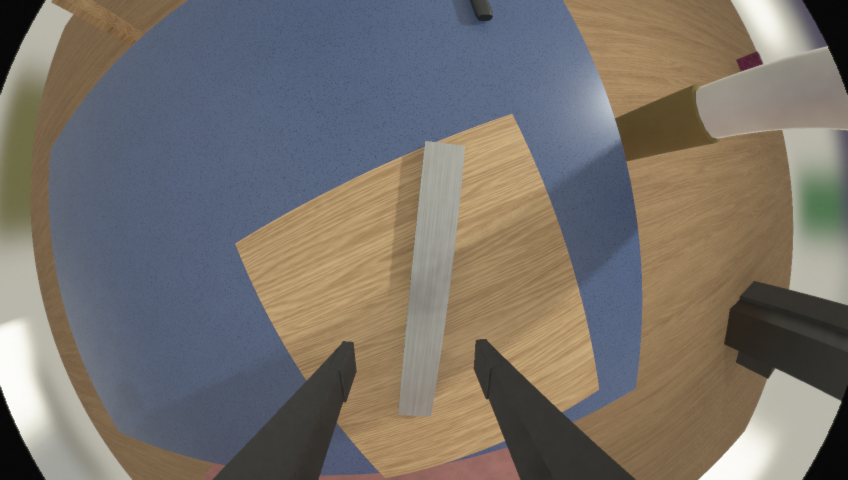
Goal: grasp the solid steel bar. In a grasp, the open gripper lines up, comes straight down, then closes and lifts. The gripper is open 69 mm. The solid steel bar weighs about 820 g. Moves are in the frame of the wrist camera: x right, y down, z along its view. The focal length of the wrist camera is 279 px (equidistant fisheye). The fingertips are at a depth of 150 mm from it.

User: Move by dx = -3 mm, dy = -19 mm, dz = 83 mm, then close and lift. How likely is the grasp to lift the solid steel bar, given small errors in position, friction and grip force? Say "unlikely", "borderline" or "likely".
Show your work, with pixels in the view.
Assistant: Open fingertips: (373, 297) and (454, 296)
Their height above the table: 5 mm
Way in: clear.
The fingers overlap it by 8 mm from their tips.
Width at the pads: 33 mm
Once gripped, the pads press on it head-on.
Weight: about 820 g
Center of mass: (428, 295), 1 mm horizontally from the middle of where it's gripped
The pads can hold that.
Answer: likely

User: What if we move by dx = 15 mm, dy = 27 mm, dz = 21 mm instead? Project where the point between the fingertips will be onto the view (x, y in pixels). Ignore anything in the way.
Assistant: (439, 380)

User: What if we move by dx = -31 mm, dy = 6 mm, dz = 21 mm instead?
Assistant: (369, 352)
